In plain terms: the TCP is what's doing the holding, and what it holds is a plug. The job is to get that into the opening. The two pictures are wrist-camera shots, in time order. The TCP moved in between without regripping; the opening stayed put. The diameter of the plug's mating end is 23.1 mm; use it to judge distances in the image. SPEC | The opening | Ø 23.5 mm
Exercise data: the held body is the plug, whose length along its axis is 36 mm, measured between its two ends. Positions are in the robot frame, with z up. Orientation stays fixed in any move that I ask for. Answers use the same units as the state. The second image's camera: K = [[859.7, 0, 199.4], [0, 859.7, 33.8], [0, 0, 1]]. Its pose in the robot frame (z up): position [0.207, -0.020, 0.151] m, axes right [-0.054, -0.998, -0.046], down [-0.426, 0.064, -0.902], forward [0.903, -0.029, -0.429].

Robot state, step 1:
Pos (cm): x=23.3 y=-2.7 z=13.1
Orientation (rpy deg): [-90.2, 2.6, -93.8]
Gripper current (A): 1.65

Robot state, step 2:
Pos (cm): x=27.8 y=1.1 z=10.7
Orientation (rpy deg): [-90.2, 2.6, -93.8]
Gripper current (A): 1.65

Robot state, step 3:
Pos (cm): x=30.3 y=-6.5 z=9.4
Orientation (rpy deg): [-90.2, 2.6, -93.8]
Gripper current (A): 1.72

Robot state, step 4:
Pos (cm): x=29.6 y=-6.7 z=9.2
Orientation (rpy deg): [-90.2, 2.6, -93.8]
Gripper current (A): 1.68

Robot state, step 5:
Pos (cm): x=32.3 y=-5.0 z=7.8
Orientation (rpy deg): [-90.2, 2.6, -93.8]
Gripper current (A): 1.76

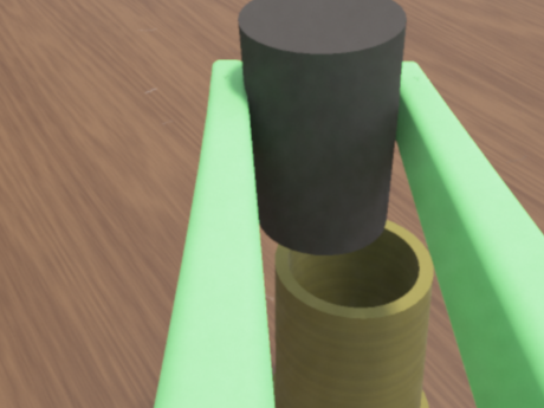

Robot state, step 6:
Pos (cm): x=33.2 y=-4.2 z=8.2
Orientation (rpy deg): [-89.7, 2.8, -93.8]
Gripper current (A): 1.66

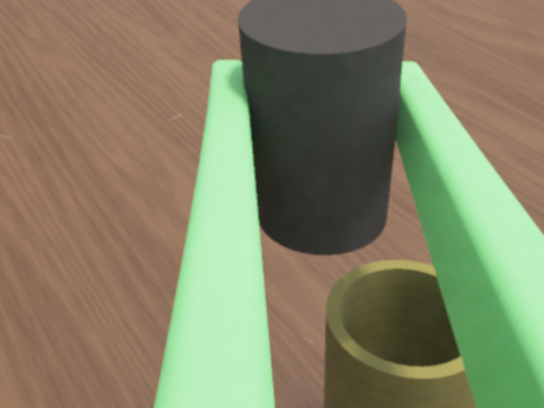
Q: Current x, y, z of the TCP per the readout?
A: x=33.2 y=-4.2 z=8.2
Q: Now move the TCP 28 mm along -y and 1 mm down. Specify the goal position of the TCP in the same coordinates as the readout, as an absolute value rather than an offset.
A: x=33.2 y=-7.0 z=8.1
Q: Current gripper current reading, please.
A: 1.66 A
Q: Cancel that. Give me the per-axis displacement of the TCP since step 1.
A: x=9.9 y=-1.5 z=-4.9
